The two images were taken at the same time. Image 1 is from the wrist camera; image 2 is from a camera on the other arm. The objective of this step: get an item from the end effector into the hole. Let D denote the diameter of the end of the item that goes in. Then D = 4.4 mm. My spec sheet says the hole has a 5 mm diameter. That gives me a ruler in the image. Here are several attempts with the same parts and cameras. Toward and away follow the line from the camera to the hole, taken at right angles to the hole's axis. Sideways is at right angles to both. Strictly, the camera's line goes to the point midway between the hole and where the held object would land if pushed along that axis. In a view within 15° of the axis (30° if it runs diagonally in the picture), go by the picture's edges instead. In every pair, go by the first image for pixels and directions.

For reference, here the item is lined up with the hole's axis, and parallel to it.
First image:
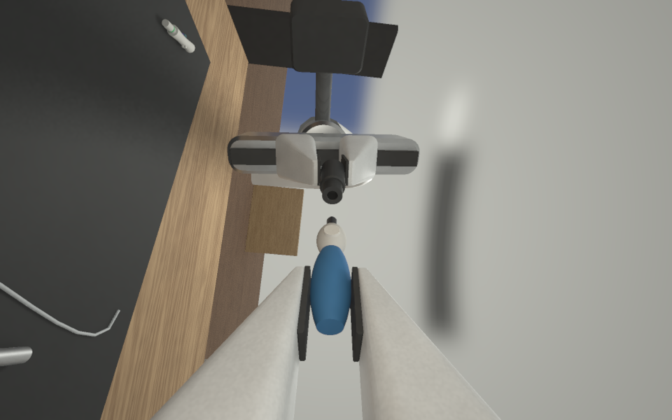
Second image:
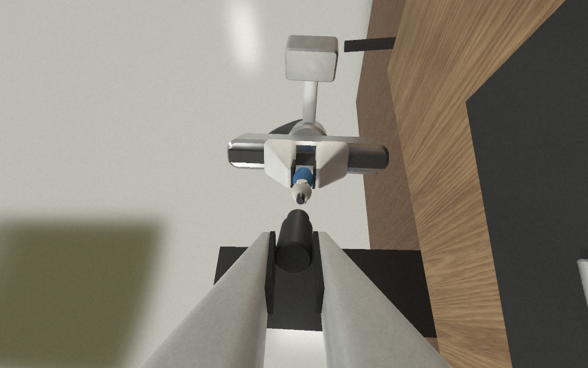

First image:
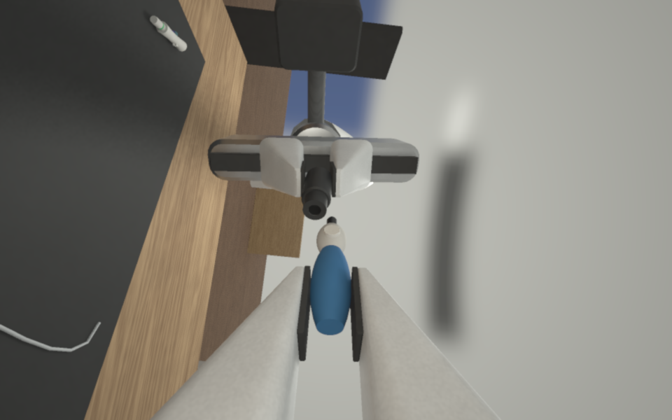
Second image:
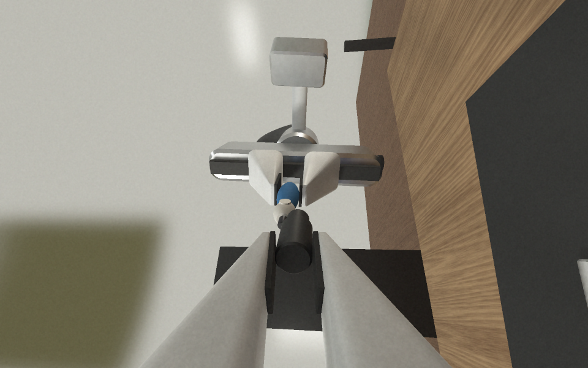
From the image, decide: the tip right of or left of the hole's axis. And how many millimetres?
right, 7.5 mm
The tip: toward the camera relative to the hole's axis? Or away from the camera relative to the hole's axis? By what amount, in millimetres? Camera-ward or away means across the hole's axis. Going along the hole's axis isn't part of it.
away, 3.8 mm
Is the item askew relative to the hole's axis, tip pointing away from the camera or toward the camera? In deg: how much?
0°
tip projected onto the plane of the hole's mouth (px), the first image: (331, 219)
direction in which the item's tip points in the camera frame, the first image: [0.00, -0.57, 0.82]

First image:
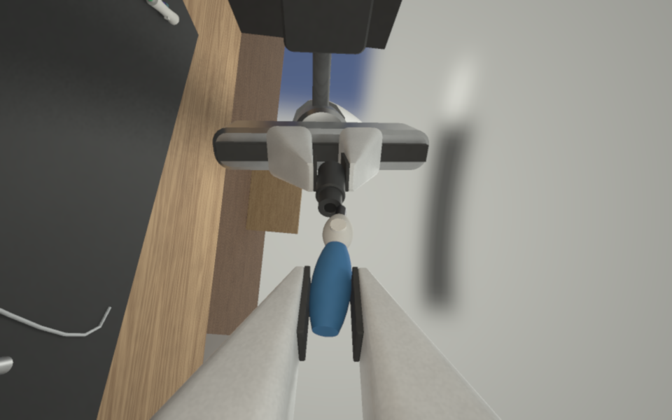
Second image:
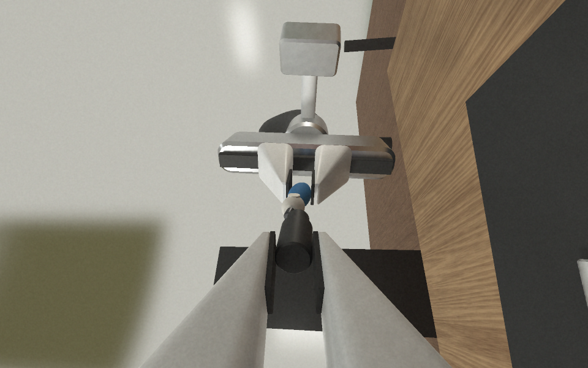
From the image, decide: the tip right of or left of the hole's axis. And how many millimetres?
right, 4.6 mm
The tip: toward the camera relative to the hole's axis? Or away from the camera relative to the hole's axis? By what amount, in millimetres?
toward, 0.5 mm
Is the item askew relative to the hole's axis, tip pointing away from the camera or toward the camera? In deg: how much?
toward, 6°
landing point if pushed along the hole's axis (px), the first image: (341, 207)
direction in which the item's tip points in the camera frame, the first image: [0.11, -0.71, 0.70]

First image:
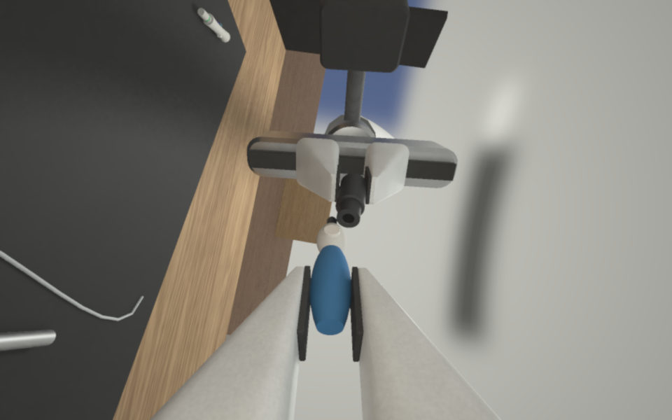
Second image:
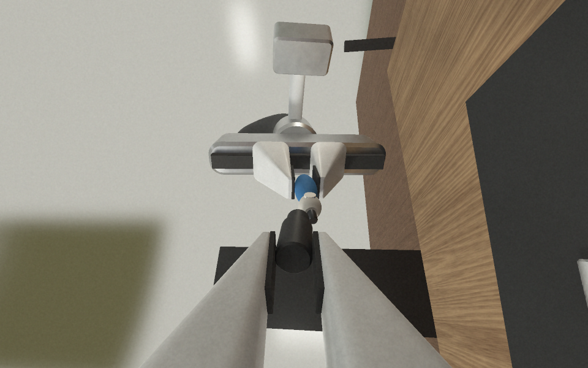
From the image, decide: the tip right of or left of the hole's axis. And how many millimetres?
left, 6.6 mm
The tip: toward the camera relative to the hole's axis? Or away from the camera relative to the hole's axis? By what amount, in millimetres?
away, 1.6 mm
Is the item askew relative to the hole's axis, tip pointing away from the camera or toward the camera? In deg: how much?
away, 3°
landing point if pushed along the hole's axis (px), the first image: (332, 218)
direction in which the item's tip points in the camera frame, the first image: [0.00, -0.57, 0.82]

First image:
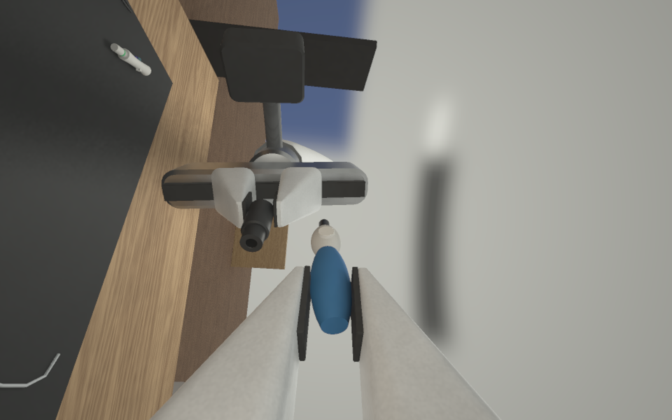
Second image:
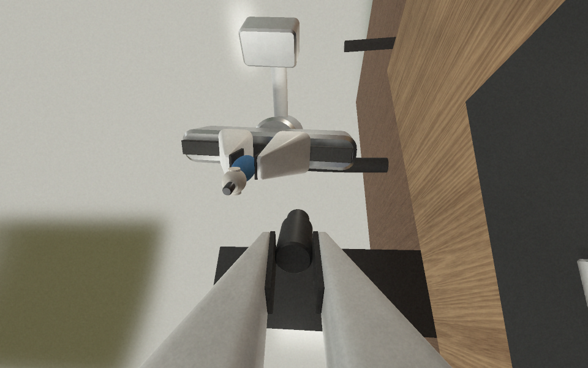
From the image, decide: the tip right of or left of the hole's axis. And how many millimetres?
right, 28.9 mm
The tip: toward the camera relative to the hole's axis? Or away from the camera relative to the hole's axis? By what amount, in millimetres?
toward, 17.2 mm
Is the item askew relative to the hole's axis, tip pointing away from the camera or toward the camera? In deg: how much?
away, 1°
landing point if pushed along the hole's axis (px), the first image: (323, 221)
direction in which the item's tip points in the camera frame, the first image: [-0.09, -0.54, 0.84]

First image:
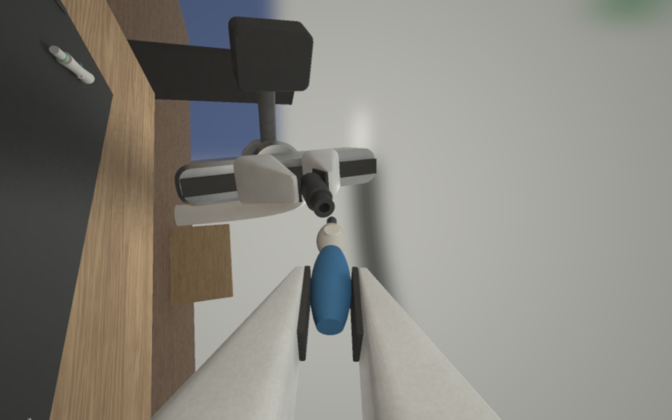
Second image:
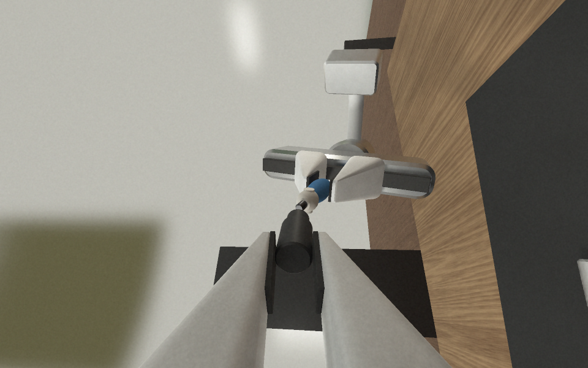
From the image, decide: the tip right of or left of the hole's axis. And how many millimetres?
right, 0.3 mm
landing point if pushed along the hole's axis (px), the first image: (325, 208)
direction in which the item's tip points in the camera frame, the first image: [0.00, -0.57, 0.82]
